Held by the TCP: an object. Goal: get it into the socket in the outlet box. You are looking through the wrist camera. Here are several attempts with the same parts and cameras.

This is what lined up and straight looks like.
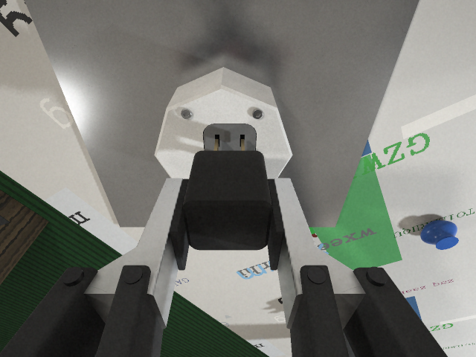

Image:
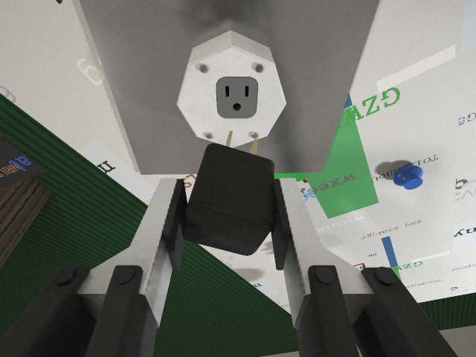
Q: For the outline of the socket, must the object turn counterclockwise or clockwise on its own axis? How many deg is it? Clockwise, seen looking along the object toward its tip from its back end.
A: Counterclockwise, 15.7°

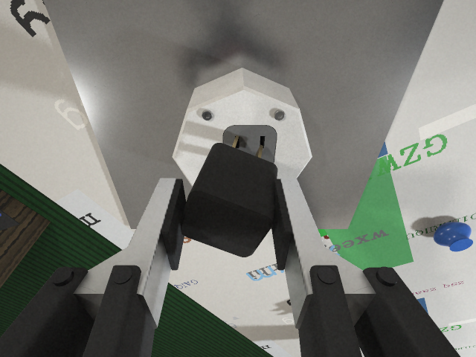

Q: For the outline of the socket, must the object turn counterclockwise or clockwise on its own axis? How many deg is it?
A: Counterclockwise, 18.9°

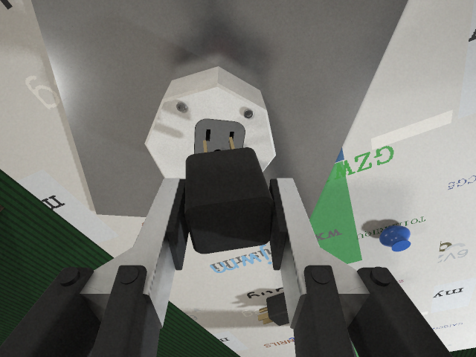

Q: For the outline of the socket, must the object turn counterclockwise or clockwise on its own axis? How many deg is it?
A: Clockwise, 10.6°

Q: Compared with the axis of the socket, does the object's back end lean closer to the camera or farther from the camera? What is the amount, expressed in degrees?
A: Farther, 0.4°

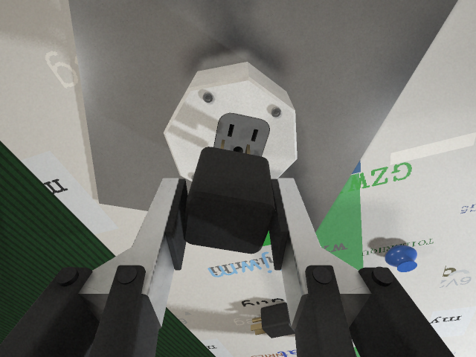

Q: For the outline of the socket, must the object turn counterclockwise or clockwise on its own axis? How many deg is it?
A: Clockwise, 0.9°

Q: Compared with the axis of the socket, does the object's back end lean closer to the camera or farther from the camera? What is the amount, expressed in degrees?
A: Closer, 1.9°

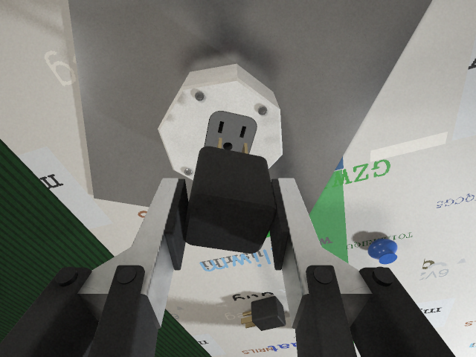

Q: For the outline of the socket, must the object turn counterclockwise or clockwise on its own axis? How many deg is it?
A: 0.0°

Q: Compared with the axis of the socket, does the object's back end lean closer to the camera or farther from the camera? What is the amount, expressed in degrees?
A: Farther, 0.3°

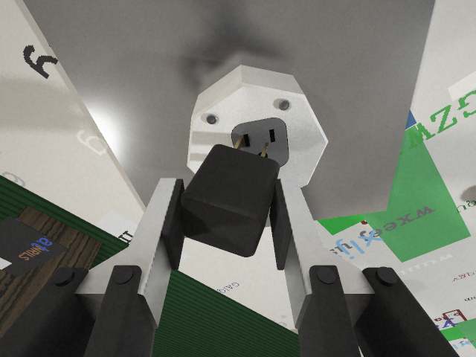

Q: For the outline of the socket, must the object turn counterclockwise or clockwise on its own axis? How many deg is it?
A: Counterclockwise, 20.6°

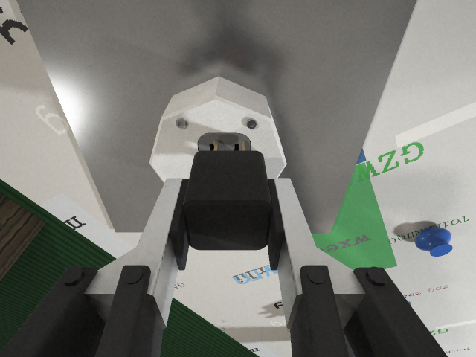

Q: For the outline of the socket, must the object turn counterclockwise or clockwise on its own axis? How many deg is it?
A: Clockwise, 0.5°

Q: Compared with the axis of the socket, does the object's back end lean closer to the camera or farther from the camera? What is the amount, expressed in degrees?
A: 0.0°
